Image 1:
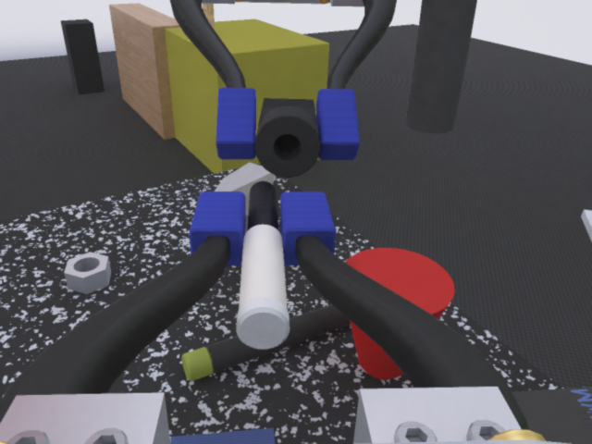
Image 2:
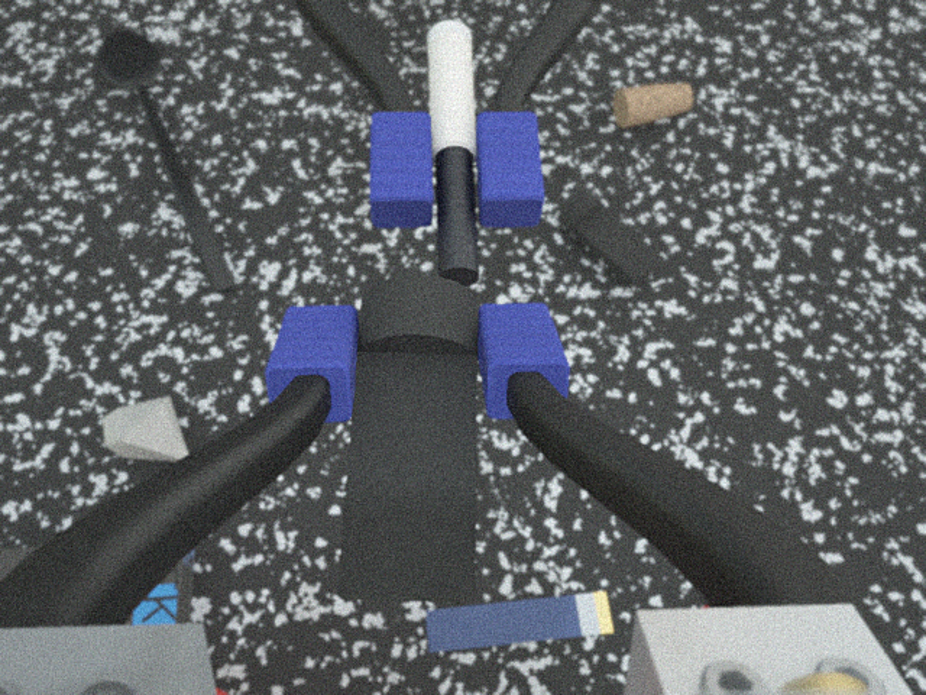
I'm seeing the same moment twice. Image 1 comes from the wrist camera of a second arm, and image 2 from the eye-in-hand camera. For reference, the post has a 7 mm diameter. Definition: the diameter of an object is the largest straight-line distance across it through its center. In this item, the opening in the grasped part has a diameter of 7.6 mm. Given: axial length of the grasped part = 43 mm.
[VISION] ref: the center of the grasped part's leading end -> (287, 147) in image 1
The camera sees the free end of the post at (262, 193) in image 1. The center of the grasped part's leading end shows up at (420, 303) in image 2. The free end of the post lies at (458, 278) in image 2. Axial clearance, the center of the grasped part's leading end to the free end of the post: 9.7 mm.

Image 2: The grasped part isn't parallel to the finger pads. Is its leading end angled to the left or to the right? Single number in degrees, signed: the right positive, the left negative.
3
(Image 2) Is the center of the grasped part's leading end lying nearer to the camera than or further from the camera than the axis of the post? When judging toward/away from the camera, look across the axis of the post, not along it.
Nearer
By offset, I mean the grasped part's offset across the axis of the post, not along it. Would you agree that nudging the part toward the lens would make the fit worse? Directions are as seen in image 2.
Yes
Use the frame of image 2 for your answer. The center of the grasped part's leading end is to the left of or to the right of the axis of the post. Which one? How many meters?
0.0063 m left
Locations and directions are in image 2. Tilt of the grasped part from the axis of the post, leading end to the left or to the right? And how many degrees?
3° right
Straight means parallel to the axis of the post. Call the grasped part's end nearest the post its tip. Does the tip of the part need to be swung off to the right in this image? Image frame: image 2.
No.
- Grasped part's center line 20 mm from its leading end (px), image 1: (288, 125)
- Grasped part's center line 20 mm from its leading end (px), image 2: (414, 428)
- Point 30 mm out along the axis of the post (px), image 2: (465, 450)
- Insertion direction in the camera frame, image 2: [-0.03, -0.91, 0.42]
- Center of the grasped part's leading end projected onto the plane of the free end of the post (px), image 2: (419, 248)
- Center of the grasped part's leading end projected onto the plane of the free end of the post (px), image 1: (289, 160)
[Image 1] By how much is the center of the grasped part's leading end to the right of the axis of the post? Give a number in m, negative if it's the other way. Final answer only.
0.0072
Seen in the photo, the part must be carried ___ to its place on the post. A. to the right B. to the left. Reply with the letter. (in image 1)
B
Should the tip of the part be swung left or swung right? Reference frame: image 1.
It should be swung right.
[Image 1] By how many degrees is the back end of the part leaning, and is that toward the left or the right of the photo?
3°, toward the right.
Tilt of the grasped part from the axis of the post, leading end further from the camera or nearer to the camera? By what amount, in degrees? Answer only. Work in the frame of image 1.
0°
